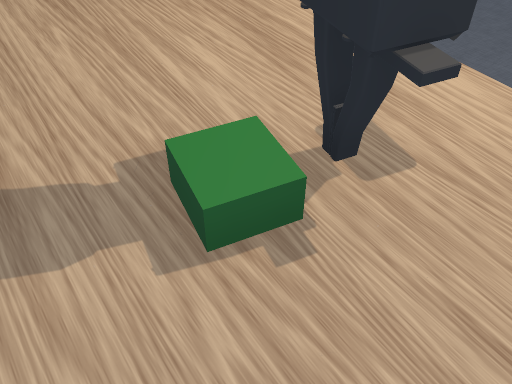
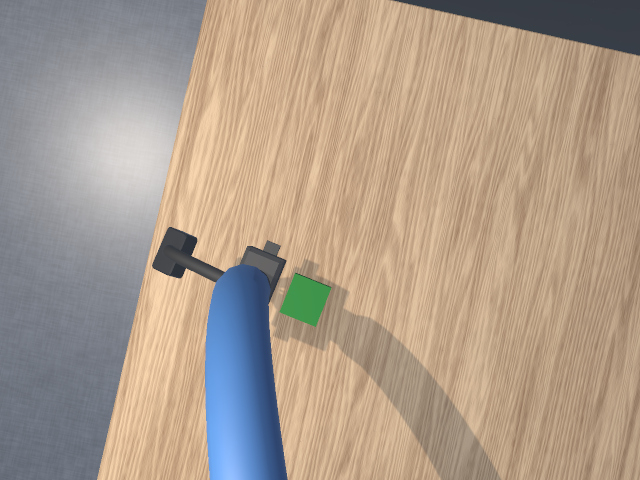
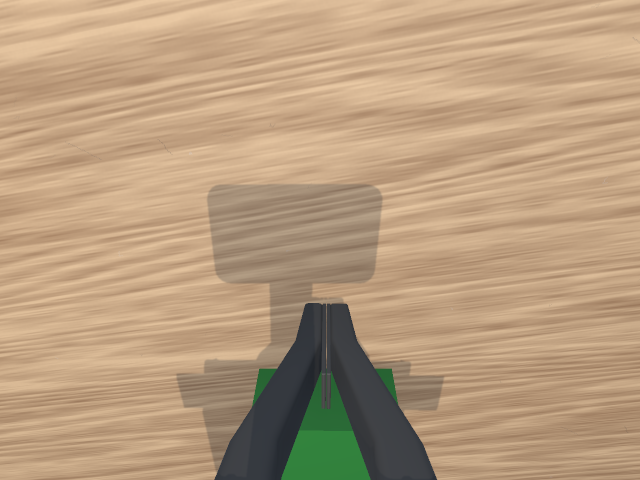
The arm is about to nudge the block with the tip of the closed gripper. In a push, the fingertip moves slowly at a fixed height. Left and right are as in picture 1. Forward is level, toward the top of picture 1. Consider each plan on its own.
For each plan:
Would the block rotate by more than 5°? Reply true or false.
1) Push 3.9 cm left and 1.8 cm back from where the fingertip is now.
false
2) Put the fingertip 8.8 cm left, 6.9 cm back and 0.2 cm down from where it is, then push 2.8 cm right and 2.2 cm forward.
true
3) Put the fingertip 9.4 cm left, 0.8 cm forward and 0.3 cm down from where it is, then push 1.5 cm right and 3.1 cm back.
true
